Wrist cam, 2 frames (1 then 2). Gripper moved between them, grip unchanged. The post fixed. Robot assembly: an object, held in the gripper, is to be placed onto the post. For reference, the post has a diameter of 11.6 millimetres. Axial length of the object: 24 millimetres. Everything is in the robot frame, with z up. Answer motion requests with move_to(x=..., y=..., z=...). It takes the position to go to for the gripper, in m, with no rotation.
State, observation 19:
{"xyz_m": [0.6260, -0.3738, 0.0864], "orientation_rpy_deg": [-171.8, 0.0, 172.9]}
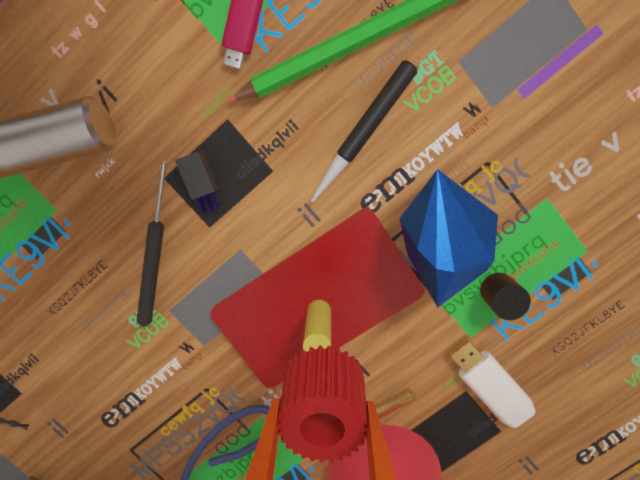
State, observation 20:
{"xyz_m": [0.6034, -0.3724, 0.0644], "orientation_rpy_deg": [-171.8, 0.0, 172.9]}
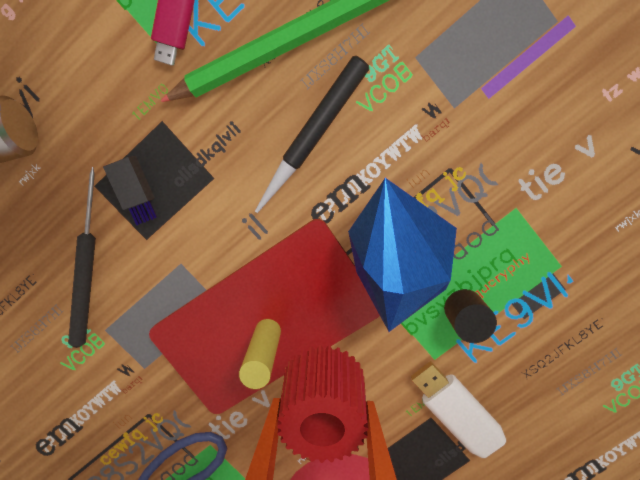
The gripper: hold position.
move_to(x=0.6034, y=-0.3724, z=0.0644)
